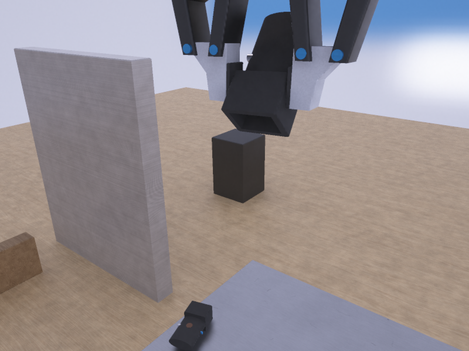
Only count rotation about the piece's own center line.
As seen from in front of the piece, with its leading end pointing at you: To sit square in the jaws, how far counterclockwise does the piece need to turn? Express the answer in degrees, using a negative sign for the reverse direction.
-2
